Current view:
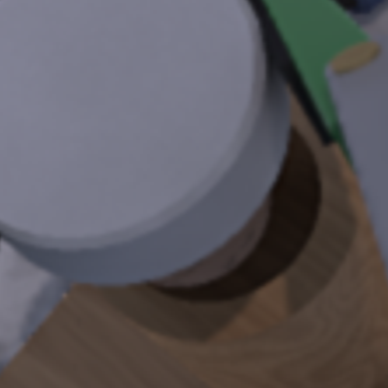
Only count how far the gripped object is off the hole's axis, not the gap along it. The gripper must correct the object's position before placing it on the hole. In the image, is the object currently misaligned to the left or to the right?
To the left

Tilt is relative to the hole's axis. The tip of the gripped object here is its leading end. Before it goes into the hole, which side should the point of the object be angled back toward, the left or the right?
It should be angled back toward the right.

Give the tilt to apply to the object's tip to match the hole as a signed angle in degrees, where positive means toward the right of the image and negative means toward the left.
+2°

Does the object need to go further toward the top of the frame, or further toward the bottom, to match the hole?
Further toward the top

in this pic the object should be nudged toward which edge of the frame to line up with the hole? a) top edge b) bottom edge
a

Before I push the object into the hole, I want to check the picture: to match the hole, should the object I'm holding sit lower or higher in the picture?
higher
